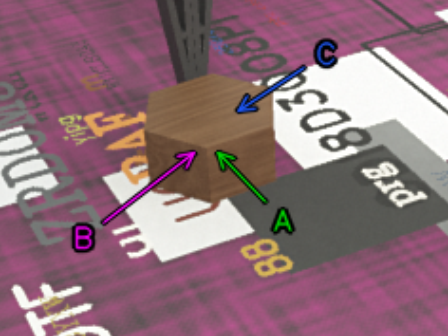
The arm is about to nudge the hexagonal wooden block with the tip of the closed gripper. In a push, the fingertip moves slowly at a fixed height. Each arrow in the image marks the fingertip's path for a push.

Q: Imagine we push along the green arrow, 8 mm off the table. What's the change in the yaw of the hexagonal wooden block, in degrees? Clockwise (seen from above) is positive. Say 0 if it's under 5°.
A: 0
